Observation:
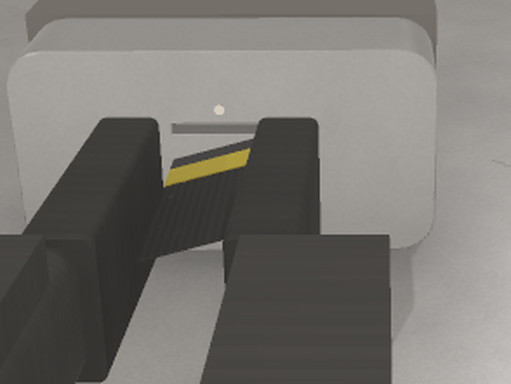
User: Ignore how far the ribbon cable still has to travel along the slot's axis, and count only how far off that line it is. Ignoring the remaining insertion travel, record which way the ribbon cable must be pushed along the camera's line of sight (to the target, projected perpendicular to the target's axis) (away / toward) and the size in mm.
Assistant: Away, 9 mm
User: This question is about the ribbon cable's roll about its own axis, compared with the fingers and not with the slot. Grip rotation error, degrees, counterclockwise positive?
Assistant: +15°
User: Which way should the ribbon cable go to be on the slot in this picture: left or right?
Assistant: left
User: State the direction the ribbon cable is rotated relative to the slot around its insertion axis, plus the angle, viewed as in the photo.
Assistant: counterclockwise, 15°
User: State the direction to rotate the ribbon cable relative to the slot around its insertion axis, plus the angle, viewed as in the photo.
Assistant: clockwise, 15°
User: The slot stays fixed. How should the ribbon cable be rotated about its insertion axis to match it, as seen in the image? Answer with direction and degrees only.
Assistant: clockwise 15 degrees
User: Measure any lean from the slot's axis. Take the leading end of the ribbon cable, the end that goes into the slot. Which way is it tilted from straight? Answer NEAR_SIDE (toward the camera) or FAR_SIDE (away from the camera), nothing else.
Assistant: FAR_SIDE
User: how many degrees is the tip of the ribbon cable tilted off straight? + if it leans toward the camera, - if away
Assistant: -4°
